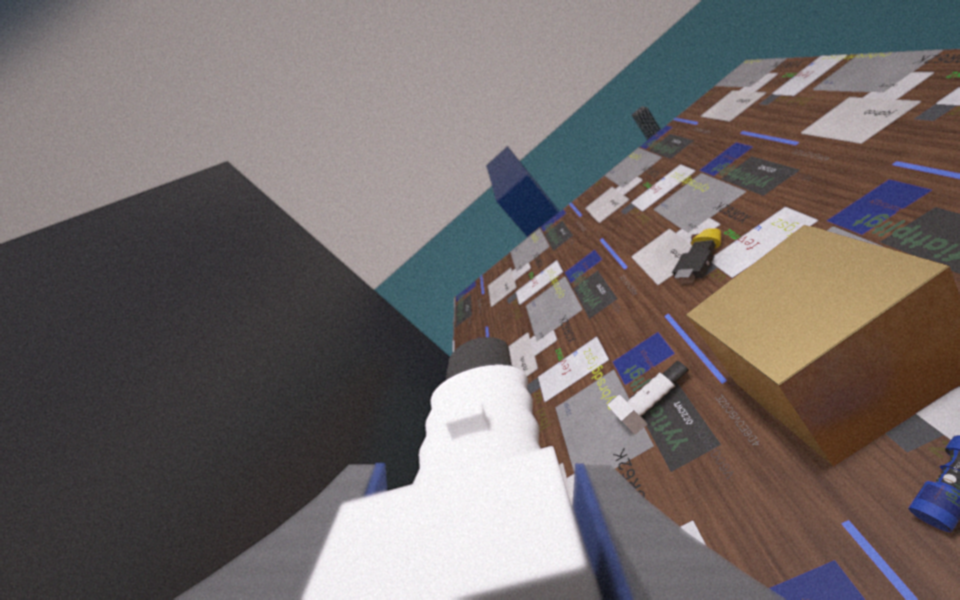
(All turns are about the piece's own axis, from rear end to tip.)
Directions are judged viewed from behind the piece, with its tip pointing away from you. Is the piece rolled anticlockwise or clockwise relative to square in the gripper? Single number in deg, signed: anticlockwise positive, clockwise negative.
18
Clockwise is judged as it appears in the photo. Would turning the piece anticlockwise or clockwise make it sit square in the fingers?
clockwise
